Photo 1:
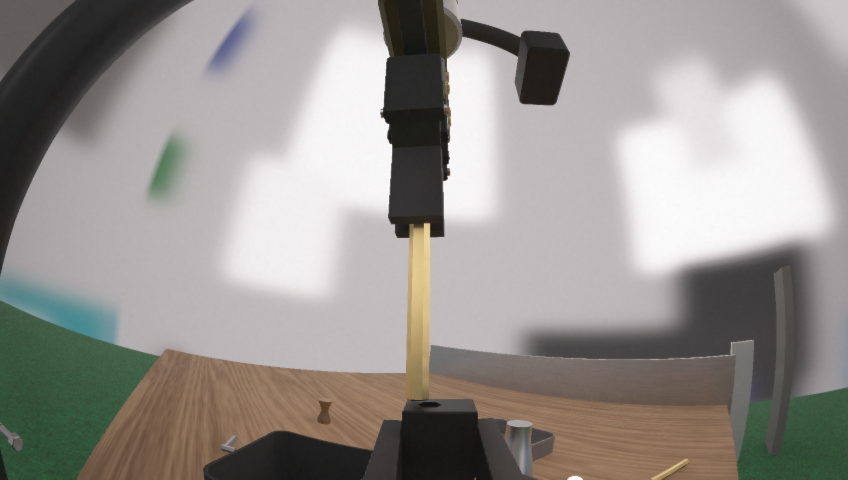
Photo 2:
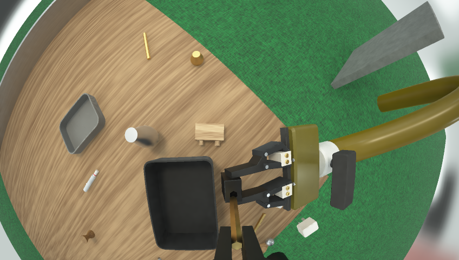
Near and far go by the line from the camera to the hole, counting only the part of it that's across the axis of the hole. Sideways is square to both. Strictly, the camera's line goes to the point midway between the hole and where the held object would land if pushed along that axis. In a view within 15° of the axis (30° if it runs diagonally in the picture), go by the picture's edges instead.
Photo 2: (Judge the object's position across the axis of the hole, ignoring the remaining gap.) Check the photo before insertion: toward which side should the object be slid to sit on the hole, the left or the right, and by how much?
The right, 2.4 mm
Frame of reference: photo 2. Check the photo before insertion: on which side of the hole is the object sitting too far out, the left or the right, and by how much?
The left, 2.4 mm
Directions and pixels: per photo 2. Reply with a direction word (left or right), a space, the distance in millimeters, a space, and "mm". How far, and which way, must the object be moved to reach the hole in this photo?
right 2.4 mm
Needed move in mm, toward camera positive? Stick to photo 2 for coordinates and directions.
4.0 mm
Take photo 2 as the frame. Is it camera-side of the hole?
No.
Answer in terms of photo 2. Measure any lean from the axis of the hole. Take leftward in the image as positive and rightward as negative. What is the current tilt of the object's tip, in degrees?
-7°
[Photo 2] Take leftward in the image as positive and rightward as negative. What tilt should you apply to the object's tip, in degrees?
7°
